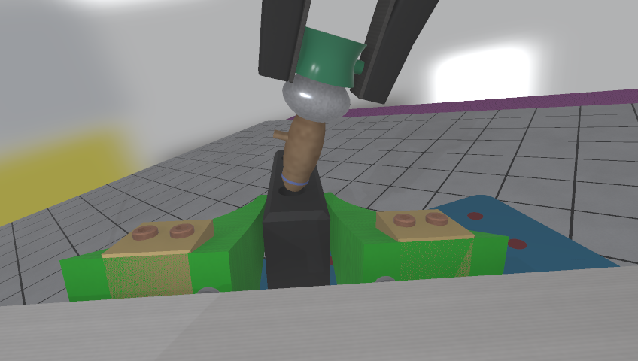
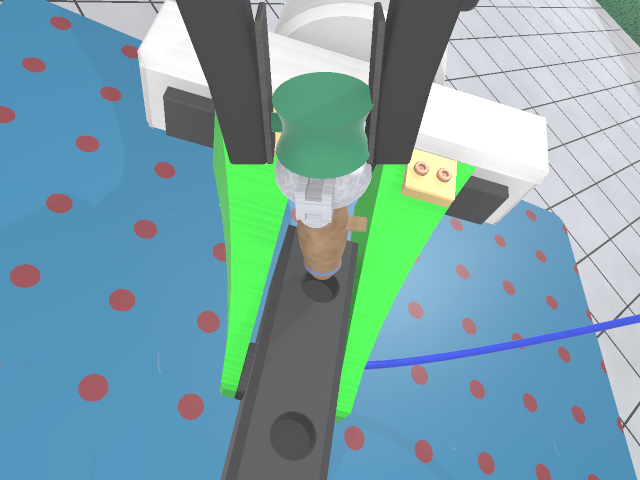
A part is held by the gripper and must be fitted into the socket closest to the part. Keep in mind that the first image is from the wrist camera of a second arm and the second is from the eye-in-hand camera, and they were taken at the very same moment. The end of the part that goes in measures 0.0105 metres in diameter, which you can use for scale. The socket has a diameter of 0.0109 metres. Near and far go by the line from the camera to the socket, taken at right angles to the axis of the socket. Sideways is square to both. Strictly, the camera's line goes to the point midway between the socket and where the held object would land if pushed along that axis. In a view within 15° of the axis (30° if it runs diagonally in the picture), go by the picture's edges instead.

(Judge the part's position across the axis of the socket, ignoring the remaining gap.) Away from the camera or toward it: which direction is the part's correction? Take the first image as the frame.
Away from the camera.
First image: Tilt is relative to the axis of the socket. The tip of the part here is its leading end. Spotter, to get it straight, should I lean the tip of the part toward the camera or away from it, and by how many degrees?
Toward the camera, 8°
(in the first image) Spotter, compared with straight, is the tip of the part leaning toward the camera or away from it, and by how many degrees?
Away from the camera, 8°
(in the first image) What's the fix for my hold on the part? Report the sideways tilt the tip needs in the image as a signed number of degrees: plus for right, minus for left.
15°
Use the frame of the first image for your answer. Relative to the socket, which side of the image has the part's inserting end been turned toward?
Left
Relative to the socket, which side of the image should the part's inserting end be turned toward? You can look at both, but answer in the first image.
Right
